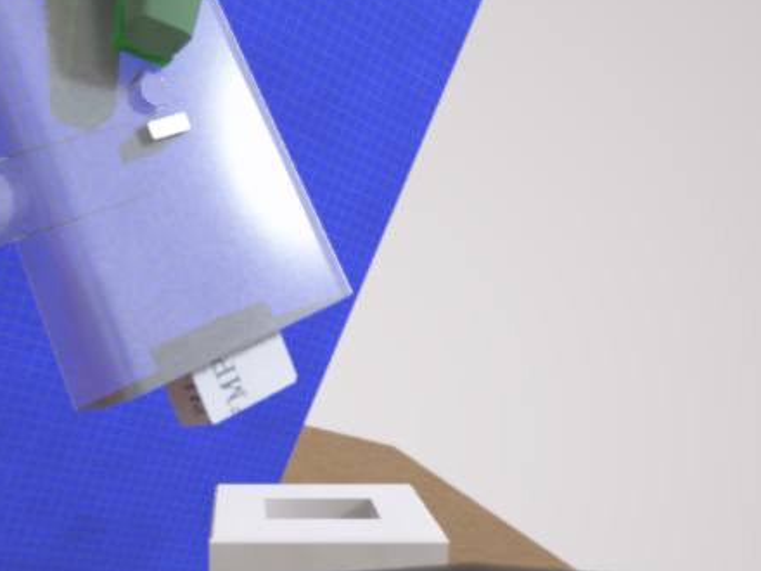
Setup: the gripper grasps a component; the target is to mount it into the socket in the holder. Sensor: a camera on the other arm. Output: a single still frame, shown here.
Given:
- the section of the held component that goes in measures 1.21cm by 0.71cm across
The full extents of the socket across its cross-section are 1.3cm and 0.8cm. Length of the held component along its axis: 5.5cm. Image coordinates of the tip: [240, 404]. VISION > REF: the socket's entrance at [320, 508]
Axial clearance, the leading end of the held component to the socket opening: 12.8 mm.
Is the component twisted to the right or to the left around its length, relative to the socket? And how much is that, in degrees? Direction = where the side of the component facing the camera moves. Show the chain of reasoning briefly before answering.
Across its tip, its midline runs from [199, 425] to [278, 384]
Matched to the socket, that would run from [192, 423] to [288, 385]
So it's rolled about 34° to the right
=> 34 degrees right

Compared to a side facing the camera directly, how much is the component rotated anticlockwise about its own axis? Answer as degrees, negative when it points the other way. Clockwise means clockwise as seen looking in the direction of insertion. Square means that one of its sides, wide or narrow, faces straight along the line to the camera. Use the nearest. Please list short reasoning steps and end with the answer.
Across its tip, its midline runs from [199, 425] to [278, 384]
Square to the camera, that would run from [192, 423] to [287, 384]
So it's rolled about 30° anticlockwise
=> 30

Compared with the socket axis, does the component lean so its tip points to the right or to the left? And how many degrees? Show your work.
Tip at [240, 404]
30 mm back along its center line: [132, 140]
If it were straight, that would be at [239, 117]
The difference has a component of 108.0 px to the left
At about 9.62 px/mm, that's 108.0 / 9.62 = 11.2 mm
Its back end leans asin(11.2 / 30) = 22° that way, so its tip points to the right
=> 22 degrees right

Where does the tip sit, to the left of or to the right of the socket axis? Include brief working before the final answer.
Tip at [240, 404], socket at [320, 508]
Gap along the axis ≈ 12.8 mm
Pushed straight in, it lands at [240, 513]
Its miss has a component of 80.0 px to the left
Scale that way ≈ 8.65 px/mm
Offset = 80.0 / 8.65 = 9.2 mm
=> left

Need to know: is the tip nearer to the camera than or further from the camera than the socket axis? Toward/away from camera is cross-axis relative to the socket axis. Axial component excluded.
nearer

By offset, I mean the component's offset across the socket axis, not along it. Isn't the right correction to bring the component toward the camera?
No

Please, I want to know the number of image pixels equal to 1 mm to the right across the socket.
8.6

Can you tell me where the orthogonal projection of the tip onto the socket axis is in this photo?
[322, 400]
